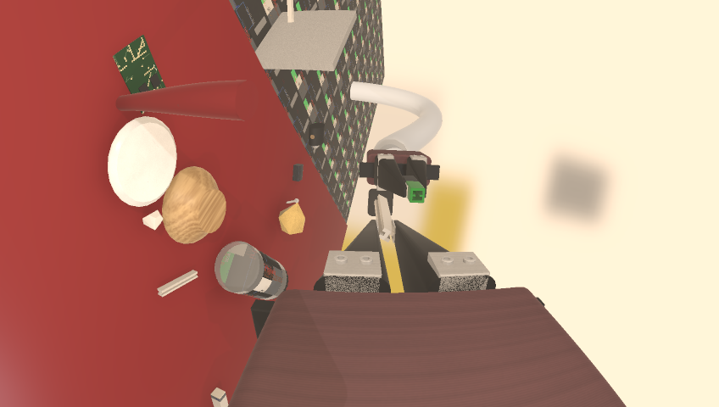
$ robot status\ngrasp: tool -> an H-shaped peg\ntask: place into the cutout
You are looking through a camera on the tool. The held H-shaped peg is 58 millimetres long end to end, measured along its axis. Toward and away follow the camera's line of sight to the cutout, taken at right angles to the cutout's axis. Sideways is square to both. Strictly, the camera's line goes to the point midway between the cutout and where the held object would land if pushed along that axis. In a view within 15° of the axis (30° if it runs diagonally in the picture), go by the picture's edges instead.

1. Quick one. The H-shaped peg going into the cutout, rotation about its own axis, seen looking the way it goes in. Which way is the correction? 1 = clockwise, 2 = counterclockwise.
2
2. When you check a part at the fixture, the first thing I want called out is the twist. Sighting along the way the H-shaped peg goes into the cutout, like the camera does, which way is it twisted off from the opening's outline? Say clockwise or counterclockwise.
clockwise
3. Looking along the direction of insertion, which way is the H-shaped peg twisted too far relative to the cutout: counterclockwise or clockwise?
clockwise
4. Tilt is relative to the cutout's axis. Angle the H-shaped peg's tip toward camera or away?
away
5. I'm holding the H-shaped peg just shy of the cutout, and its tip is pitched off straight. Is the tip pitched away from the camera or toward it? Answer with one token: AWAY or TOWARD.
TOWARD
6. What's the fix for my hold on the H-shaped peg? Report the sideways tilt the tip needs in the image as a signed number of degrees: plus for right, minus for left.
-2°
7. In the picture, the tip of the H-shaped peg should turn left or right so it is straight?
left
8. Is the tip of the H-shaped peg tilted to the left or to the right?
The tip is tilted to the right.
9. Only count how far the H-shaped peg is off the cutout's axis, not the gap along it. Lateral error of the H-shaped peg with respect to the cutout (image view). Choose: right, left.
Left
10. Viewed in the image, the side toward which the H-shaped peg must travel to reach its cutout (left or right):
Right
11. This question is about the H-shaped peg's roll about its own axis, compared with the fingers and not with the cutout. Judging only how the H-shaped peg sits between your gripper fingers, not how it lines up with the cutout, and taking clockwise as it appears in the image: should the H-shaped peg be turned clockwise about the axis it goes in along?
No
